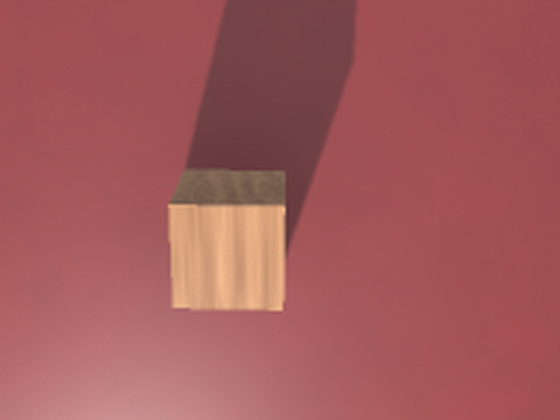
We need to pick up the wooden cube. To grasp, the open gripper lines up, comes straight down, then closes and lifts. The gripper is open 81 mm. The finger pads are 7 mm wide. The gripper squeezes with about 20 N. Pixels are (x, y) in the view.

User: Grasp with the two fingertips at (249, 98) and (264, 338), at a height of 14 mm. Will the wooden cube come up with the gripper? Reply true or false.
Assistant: true
